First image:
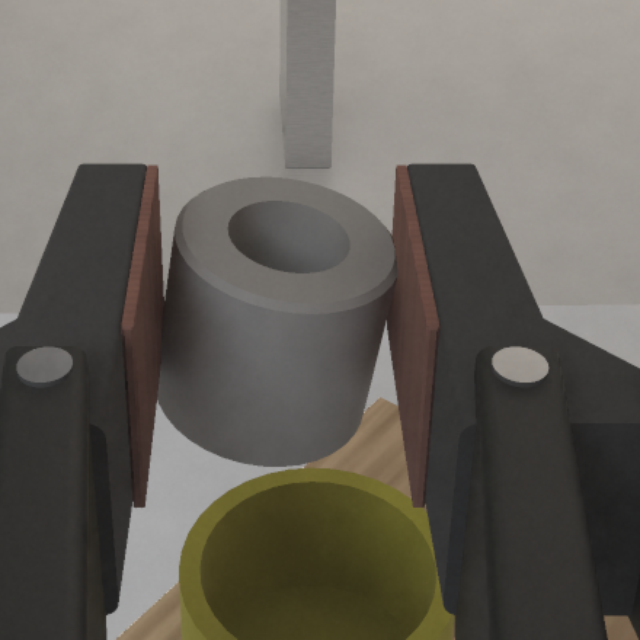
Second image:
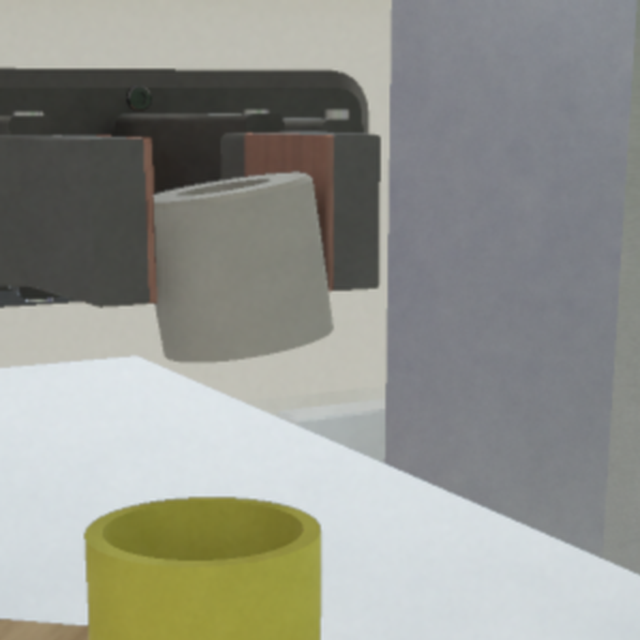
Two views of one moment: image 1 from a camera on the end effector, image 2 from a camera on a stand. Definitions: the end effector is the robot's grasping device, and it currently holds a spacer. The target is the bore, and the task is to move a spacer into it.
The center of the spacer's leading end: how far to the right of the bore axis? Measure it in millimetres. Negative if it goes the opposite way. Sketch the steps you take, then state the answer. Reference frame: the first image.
Leading end at (259, 388), bore at (317, 566)
Gap along the axis ≈ 28.0 mm
Pushed straight in, it lands at (260, 559)
Its miss has a component of 57.8 px to the left
Scale that way ≈ 7.8 px/mm
Offset = 57.8 / 7.8 = 7.4 mm
=> -7.4

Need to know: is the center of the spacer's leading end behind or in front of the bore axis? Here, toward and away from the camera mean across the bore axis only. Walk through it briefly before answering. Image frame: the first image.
The first image: leading end at (259, 388), bore at (317, 566)
The second image: leading end at (248, 340), bore at (203, 528)
Let g be the gap along the axis, d the offset away from the first image's camera, and s the offset to the right in the first image
s ≈ -7.4 mm
In the first image it looks 19.5 mm out along the axis: 0.68 g + 0.73 d + 0.02 s = 19.5
In the second image it looks 27.2 mm out along the axis: 0.96 g - 0.28 d - 0.1 s = 27.2
Solving: g = 27.8 mm, d = 1.0 mm
=> behind

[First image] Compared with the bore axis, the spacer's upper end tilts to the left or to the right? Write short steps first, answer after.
Leading end at (259, 388)
20 mm back along its center line: (286, 251)
If it were straight, that would be at (259, 246)
The difference has a component of 26.5 px to the right
At about 9.04 px/mm, that's 26.5 / 9.04 = 2.9 mm
Its upper end leans asin(2.9 / 20) = 8° that way, so its leading end points to the left
=> right

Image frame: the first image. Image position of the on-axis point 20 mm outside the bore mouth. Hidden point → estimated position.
(321, 446)

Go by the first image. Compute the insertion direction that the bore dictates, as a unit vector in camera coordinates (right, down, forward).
[0.00, 0.89, 0.46]

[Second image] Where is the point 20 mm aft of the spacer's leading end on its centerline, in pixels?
(226, 202)

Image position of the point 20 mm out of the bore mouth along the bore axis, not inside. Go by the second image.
(200, 397)

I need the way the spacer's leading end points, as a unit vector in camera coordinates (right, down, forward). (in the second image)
[0.15, 0.94, 0.31]

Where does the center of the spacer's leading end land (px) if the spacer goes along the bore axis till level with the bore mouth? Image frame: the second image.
(251, 524)

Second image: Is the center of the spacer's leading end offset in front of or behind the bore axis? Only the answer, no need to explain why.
behind

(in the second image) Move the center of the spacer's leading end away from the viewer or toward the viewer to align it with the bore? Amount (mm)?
toward, 1.8 mm
